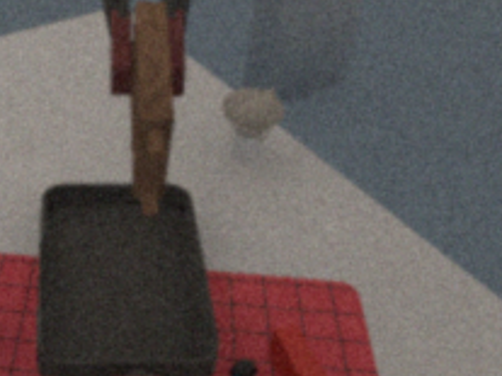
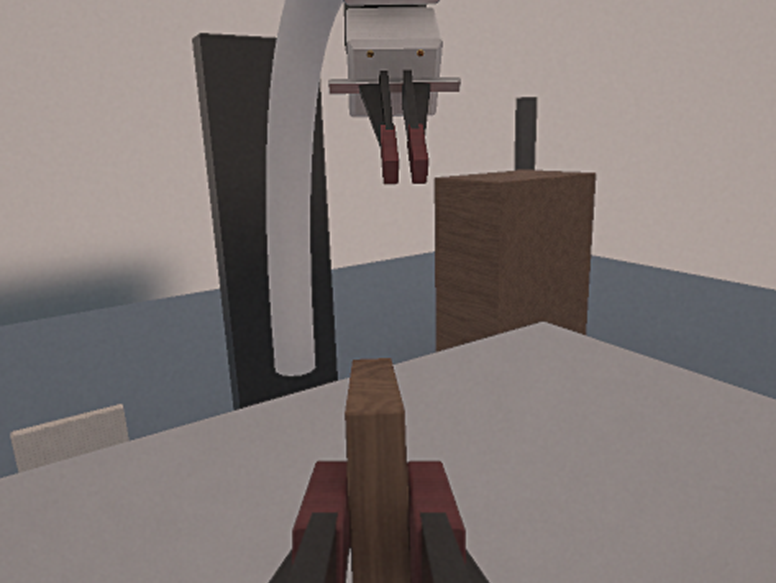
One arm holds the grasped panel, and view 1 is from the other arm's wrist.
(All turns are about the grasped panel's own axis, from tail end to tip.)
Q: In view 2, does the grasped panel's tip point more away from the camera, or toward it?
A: away
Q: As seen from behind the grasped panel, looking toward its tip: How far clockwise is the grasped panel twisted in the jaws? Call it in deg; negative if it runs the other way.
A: -2
